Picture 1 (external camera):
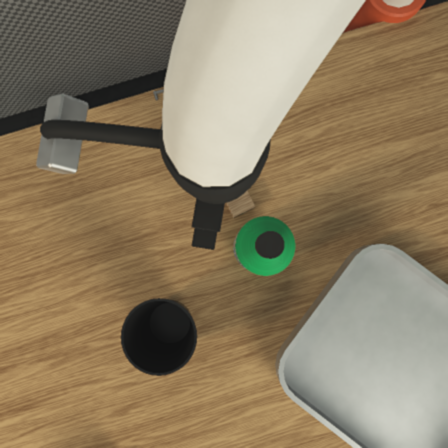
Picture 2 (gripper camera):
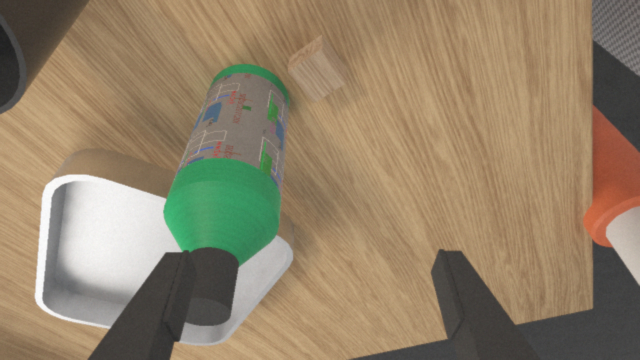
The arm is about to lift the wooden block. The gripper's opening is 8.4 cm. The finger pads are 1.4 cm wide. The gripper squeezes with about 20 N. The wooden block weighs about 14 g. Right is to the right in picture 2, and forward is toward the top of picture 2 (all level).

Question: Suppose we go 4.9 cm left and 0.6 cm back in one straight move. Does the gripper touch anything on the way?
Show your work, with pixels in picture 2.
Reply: Path of the gripper's tip: (314, 260) to (177, 271)
Height above the table: 20.5 cm to 20.5 cm
Nothing is in the way.
Answer: No.
